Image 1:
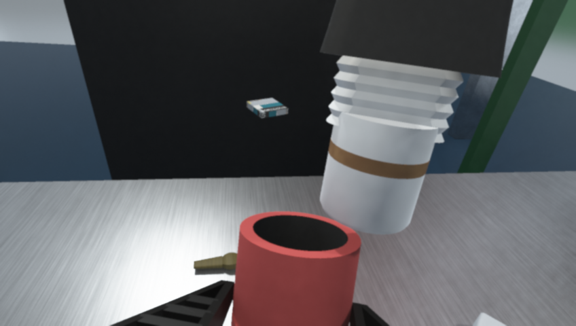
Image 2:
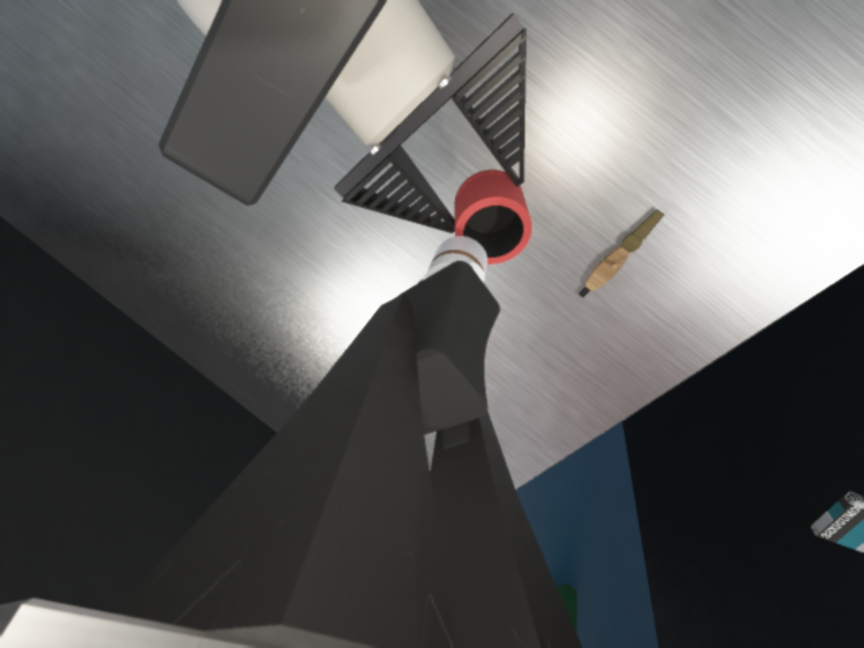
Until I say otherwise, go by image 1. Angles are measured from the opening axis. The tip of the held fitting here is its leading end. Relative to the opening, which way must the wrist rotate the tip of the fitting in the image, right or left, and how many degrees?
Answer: Right, 4 degrees
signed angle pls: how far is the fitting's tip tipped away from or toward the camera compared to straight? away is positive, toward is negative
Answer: +12°
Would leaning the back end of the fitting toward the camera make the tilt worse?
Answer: Yes
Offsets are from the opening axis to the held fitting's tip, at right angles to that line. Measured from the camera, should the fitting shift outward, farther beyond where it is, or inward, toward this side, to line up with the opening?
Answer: Outward
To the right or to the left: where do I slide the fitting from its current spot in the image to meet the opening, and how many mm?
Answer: To the left, 14.6 mm
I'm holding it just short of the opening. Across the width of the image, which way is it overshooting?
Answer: To the right.
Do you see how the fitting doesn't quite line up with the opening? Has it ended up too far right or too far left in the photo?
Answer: It's ended up too far right.
